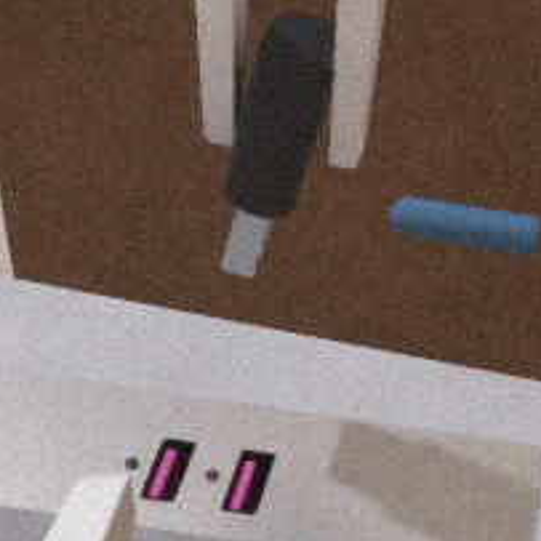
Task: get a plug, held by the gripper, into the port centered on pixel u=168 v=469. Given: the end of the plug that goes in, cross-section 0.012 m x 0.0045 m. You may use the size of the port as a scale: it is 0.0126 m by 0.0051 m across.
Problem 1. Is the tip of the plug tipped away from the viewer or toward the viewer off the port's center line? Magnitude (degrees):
Away, 3.6°
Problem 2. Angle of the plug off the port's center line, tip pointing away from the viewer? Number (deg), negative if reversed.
+3.6
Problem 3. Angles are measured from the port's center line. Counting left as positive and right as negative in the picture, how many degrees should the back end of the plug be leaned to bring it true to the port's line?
13.9°
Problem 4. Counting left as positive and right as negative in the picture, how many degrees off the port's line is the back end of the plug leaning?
-13.9°
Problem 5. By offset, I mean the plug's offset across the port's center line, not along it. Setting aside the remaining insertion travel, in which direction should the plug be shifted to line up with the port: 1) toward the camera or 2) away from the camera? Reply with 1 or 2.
1
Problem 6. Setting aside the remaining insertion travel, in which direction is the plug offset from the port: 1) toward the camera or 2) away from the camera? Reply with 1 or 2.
2
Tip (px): x=246, y=249
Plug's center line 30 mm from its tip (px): x=294, y=75
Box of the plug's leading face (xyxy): [220, 219, 271, 279]
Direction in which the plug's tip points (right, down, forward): [-0.29, 0.69, 0.67]
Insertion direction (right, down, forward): [-0.04, 0.73, 0.68]
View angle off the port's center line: 45.4°
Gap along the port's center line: 26.5 mm
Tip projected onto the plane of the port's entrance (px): x=253, y=389
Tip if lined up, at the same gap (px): x=154, y=328
